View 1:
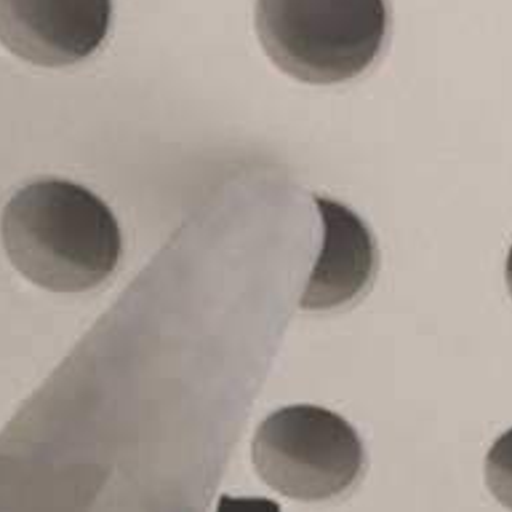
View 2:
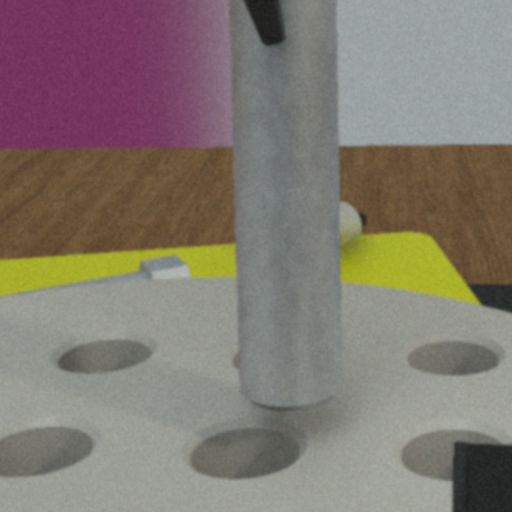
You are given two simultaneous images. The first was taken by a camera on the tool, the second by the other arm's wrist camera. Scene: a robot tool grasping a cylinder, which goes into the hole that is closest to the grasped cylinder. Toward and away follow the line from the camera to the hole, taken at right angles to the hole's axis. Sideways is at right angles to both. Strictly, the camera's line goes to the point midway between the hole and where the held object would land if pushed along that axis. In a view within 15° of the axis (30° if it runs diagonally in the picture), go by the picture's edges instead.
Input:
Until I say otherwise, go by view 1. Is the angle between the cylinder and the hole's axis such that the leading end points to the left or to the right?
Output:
Right

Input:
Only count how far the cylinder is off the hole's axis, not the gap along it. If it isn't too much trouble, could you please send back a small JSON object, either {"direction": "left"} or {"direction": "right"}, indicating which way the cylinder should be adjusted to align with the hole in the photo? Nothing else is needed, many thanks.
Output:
{"direction": "right"}

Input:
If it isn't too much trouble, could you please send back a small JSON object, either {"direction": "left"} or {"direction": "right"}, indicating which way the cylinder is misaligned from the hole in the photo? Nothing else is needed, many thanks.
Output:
{"direction": "left"}

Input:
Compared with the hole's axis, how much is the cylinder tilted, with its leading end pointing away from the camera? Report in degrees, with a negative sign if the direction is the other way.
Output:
-1

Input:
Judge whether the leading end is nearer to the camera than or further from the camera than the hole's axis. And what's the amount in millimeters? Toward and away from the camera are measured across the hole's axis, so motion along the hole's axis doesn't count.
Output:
6.9 mm nearer

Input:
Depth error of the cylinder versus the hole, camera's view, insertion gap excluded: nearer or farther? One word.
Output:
nearer
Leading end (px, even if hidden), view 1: (263, 225)
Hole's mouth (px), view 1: (311, 257)
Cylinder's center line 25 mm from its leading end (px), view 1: (232, 275)
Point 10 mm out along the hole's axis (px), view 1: (305, 276)
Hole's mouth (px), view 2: (245, 446)
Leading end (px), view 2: (291, 393)
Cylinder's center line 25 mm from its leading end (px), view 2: (289, 293)
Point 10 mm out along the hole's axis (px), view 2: (243, 407)
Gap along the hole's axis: 9.3 mm
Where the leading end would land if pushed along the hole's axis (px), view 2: (292, 429)
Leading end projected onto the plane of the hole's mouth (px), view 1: (271, 209)
